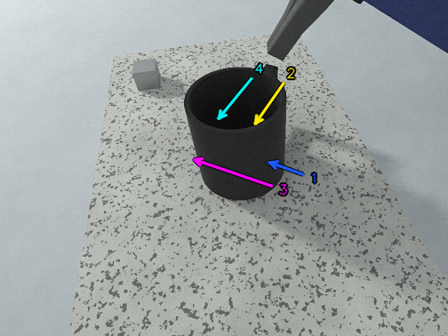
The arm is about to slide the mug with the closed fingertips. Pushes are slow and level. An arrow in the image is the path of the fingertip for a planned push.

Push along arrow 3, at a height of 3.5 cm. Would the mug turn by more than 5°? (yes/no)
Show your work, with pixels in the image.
The push goes from (271, 185) to (194, 159).
In the image, it goes mostly left.
The center of mass is at (243, 134).
The push's line passes below the center of mass.
Pushing left, below the center of mass, turns it clockwise.
Answer: yes
